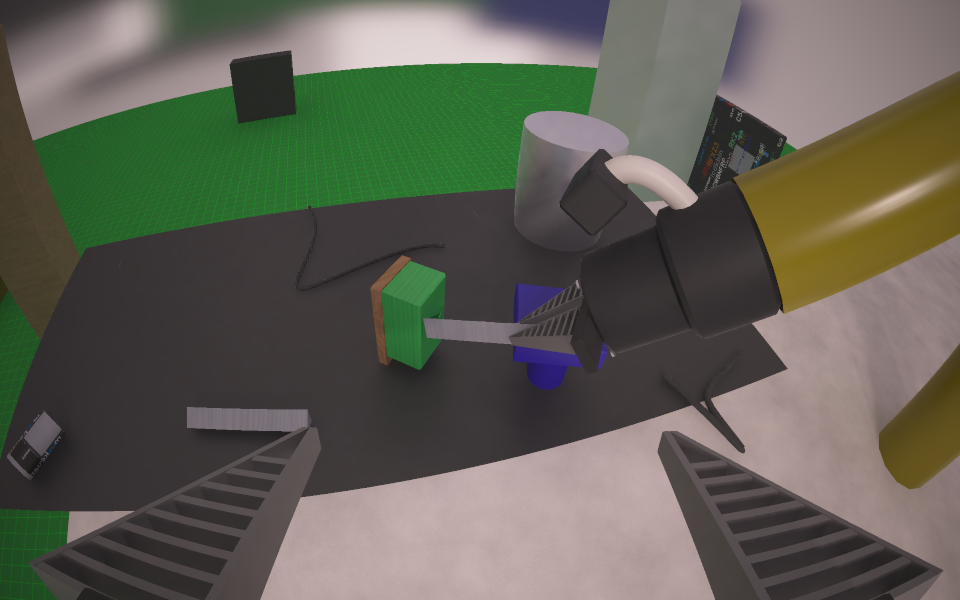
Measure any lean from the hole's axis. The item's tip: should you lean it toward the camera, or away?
toward

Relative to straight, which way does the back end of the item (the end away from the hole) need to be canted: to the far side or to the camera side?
Far side

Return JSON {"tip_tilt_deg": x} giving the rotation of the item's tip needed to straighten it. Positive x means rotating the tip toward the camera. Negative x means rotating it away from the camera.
{"tip_tilt_deg": 7}

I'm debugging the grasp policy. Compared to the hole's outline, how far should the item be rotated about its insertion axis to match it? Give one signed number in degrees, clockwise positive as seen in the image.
-11°

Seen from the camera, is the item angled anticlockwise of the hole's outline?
No

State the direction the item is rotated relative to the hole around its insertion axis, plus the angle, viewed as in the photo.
clockwise, 11°

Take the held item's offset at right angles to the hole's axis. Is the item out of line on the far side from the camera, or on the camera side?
On the camera side, 15.5 mm.

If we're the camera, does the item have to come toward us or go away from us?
away from us

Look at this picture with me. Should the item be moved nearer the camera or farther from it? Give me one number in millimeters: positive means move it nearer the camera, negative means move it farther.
-15.5 mm

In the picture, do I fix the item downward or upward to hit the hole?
Fix it upward in the picture.

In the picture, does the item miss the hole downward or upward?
It misses downward in the picture.

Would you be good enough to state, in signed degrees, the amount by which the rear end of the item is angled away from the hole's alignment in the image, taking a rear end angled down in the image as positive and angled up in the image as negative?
-16°
